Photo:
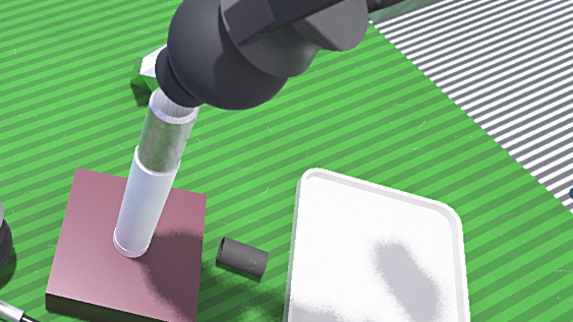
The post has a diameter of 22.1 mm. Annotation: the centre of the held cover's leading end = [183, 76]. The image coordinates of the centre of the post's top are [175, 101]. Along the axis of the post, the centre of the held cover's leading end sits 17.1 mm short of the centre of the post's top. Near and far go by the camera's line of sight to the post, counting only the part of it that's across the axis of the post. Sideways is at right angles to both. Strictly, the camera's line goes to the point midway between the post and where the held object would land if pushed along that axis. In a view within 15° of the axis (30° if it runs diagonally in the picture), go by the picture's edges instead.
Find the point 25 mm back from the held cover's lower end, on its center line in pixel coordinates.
[222, 51]
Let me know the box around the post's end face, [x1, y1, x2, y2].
[154, 85, 195, 117]
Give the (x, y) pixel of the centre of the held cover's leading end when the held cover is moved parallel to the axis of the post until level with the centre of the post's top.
[175, 100]
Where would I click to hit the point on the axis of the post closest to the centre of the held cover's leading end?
[183, 76]
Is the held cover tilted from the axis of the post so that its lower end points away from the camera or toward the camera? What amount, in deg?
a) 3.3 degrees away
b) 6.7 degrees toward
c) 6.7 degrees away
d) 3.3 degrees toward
c
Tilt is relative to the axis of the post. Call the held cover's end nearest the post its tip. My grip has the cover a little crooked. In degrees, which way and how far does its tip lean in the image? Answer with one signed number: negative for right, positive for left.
26.3°
